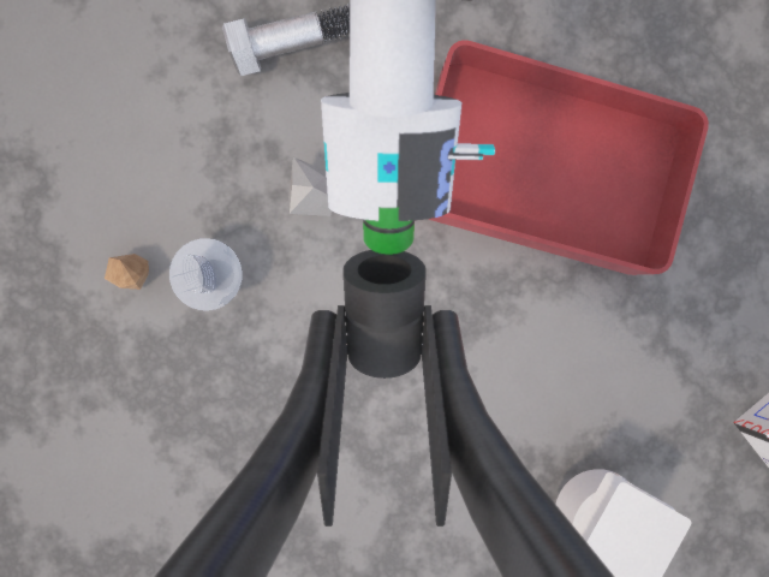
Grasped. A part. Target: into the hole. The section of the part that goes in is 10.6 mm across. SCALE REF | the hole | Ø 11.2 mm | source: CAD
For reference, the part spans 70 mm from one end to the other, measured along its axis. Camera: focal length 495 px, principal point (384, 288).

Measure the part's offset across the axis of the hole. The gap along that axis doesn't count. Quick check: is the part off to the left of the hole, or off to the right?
It's off to the right.

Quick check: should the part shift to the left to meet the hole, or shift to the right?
It should shift to the left.

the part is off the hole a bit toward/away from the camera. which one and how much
away, 4.6 mm

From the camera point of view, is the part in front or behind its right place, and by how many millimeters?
Behind, 4.6 mm

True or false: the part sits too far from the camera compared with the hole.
True

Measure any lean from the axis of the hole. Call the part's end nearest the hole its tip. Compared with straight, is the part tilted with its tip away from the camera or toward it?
It's tilted with its tip away from the camera.

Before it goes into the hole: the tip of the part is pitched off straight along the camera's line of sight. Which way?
Away from the lens

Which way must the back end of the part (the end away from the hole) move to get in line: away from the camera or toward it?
Away from the camera
